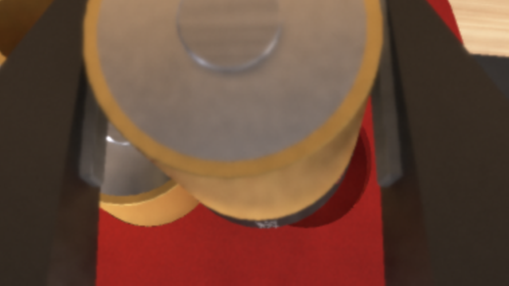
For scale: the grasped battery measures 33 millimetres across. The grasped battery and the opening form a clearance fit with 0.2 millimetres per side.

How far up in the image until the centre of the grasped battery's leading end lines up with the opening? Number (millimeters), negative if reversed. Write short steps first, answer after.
Tip at [262, 131], opening at [303, 154]
Gap along the axis ≈ 50.4 mm
Pushed straight in, it lands at [257, 172]
Its miss has a component of 17.6 px down in the image
Scale that way ≈ 4.24 px/mm
Offset = 17.6 / 4.24 = 4.2 mm
=> 4.2
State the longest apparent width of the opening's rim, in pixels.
141
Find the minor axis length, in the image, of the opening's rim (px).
134
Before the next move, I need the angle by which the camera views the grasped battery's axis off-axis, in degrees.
11
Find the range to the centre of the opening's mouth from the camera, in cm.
19.2 cm
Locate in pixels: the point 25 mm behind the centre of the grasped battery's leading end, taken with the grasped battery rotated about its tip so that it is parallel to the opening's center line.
[267, 98]
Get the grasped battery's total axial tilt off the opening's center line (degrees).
5
